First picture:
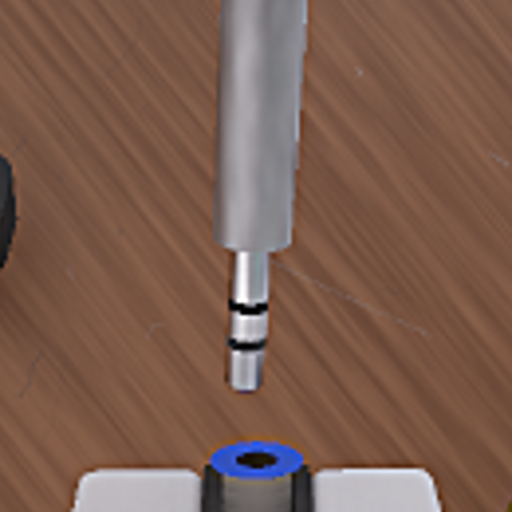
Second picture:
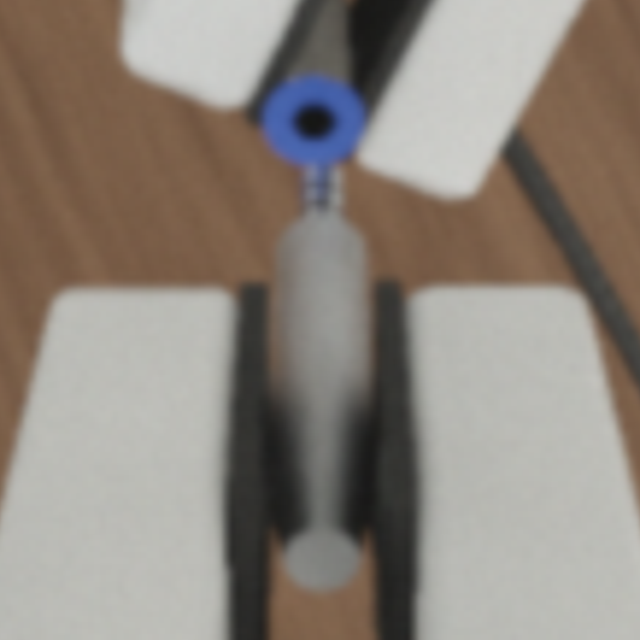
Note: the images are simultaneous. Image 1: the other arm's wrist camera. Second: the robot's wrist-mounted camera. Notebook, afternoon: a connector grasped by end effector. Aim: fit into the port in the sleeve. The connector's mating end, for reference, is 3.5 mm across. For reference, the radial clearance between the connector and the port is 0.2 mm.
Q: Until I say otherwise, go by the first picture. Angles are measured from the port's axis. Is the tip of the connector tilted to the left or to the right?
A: The tip is tilted to the left.
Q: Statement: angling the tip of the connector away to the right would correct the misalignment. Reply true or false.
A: true
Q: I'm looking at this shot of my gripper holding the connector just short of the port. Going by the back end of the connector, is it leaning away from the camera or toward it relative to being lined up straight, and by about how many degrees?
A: Toward the camera, 5°
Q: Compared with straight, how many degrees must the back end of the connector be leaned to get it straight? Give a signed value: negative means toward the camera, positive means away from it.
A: +5°
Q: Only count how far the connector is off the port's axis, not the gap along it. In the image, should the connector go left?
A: No
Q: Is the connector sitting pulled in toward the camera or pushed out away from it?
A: Pushed out away from the camera, 1.3 mm.
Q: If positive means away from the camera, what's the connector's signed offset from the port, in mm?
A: +1.3 mm
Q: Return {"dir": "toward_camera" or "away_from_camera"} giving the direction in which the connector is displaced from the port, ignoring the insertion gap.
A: {"dir": "away_from_camera"}
